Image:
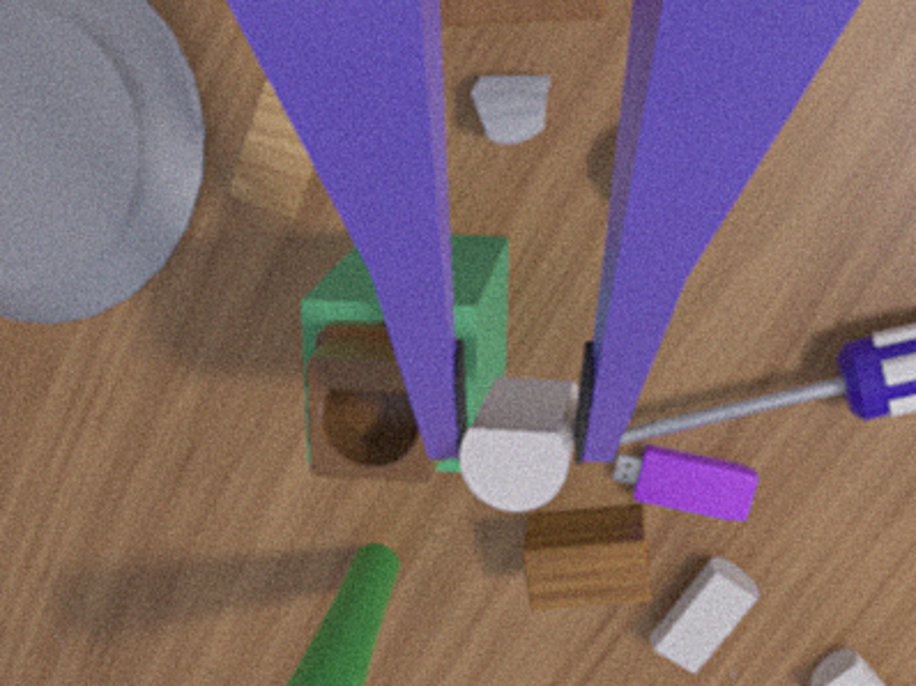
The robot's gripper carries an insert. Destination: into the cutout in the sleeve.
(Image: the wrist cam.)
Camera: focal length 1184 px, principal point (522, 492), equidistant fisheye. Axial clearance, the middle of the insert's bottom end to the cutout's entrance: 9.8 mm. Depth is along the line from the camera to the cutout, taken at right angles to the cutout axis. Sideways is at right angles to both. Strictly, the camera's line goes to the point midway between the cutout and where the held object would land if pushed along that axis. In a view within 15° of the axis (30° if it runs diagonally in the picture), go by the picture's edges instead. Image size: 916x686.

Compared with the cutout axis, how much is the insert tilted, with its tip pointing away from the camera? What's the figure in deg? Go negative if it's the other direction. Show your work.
If it were straight, the insert would be seen about 20° from end-on
It's seen about 18° from end-on
Its rear end leans 20 - 18 = 2° towards the camera, so its tip points away from the camera
Answer: 2
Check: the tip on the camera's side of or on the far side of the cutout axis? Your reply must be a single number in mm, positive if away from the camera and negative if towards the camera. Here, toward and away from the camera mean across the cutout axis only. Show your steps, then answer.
Tip at (534, 404), cutout at (369, 421)
Gap along the axis ≈ 9.8 mm
Pushed straight in, it lands at (538, 387)
Its miss has a component of 94.3 px towards the camera
Scale that way ≈ 4.8 px/mm
Offset = 94.3 / 4.8 = 19.6 mm
Answer: -19.6
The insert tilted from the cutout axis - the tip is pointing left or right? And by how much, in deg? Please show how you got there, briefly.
Tip at (534, 404)
30 mm back along its center line: (513, 460)
If it were straight, that would be at (521, 467)
The difference has a component of 10.0 px left
At about 6.22 px/mm, that's 10.0 / 6.22 = 1.6 mm
Its rear end leans asin(1.6 / 30) = 3° that way, so its tip points right
Answer: Right, 3°
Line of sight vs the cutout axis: 24°
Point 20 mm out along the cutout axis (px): (347, 460)
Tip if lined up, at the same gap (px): (359, 439)
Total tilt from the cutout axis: 3°
